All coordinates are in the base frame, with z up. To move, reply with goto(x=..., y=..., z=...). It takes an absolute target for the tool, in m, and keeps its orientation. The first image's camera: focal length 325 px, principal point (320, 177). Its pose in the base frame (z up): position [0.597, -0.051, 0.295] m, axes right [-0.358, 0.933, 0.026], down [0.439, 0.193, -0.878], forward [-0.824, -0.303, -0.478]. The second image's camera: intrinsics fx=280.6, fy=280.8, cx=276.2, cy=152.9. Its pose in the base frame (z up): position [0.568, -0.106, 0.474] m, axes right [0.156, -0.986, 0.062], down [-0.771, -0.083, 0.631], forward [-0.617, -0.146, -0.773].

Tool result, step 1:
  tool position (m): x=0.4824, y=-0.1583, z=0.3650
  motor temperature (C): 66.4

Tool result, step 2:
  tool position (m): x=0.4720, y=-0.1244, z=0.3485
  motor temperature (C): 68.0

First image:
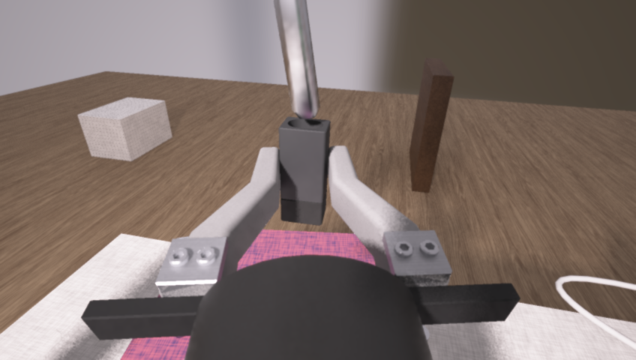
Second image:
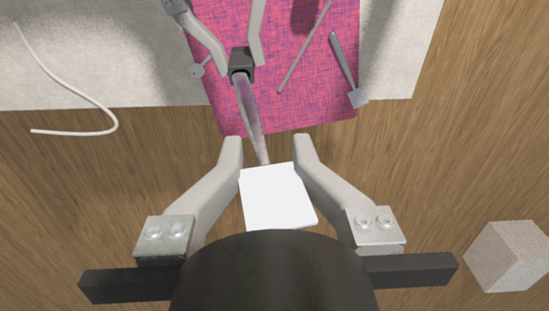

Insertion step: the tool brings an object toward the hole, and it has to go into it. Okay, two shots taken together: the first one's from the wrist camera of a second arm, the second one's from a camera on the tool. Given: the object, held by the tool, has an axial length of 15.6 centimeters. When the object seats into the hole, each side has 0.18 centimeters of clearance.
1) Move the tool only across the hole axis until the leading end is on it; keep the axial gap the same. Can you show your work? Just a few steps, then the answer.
Now at x=0.4720, y=-0.1244, z=0.3485
Move by x=-0.0017, y=-0.0016, z=0.0000
x: 0.4720 - 0.0017 = 0.4703
y: -0.1244 - 0.0016 = -0.1260
z: 0.3485 + 0.0000 = 0.3485
=> goto(x=0.4703, y=-0.1260, z=0.3485)
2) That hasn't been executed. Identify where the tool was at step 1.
x=0.4824, y=-0.1583, z=0.3650
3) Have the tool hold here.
goto(x=0.4720, y=-0.1244, z=0.3485)
